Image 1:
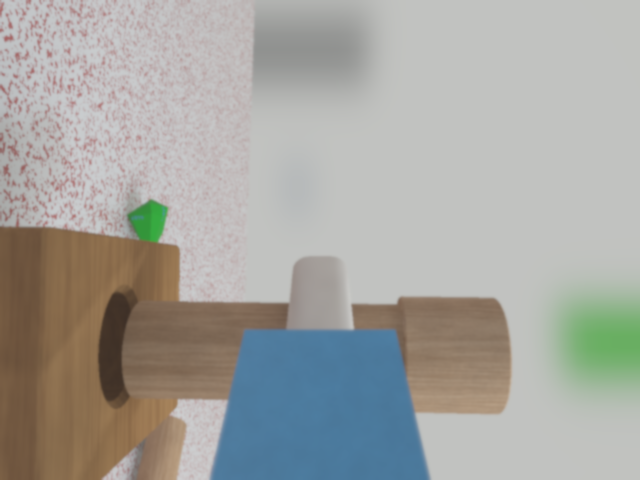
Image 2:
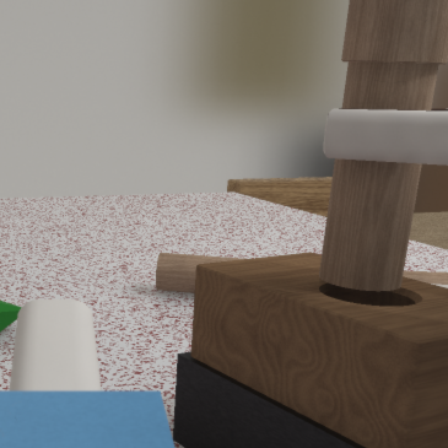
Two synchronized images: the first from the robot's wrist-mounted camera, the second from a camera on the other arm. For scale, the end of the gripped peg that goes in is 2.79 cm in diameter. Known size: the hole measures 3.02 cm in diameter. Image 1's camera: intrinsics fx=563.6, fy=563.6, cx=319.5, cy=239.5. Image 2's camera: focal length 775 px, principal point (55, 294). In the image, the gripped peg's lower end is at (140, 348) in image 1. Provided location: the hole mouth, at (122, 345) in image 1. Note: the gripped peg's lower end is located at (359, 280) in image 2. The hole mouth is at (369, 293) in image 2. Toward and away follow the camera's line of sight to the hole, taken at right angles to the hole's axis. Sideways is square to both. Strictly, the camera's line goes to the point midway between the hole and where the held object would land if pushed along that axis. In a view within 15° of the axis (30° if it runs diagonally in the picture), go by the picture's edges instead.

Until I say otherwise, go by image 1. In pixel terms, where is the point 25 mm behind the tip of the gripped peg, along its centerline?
(225, 350)

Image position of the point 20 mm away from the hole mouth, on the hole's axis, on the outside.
(193, 345)

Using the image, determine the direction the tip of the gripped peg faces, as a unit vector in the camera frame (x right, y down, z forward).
[-1.00, -0.01, 0.04]

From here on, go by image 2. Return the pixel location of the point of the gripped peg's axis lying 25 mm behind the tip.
(369, 211)

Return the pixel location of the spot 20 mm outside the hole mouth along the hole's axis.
(376, 237)

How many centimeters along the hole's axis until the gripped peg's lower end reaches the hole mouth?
0.3 cm

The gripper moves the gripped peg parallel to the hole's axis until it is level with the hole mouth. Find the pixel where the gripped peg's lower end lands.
(358, 288)

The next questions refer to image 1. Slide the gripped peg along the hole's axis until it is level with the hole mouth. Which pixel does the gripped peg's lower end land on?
(130, 348)

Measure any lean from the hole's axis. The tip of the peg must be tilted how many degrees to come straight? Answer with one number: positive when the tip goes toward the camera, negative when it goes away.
+2°

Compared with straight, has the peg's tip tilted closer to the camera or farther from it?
Farther from the camera.

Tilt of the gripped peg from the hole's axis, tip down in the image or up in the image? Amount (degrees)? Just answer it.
up, 1°

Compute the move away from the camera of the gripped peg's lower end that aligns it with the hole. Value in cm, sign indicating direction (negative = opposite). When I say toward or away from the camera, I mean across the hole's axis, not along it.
-0.7

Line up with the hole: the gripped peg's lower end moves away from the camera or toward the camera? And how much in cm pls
toward, 0.7 cm

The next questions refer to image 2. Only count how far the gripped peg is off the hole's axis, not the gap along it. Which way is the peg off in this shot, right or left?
It's off to the left.

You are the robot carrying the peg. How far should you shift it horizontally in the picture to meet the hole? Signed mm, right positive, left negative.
+4 mm

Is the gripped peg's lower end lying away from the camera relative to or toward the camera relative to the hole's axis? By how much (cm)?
away, 0.6 cm

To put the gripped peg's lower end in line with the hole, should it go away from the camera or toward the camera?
toward
